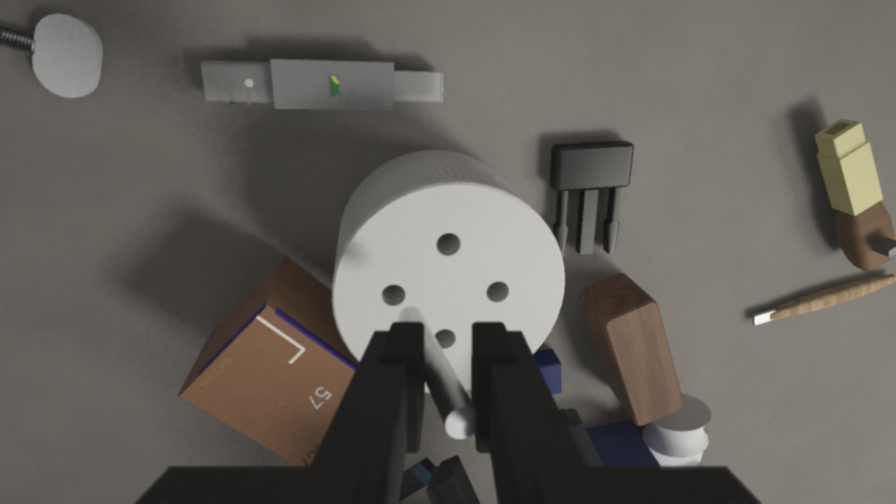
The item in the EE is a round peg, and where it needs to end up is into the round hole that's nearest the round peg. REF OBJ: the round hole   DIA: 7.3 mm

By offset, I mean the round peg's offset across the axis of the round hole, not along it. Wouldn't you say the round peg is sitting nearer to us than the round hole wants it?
Yes
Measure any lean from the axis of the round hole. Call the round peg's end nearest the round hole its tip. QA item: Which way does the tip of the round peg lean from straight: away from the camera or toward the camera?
The tip leans 7° away from the camera.
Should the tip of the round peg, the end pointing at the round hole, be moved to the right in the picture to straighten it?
Yes
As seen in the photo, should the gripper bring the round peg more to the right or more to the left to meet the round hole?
It should bring it more to the left.
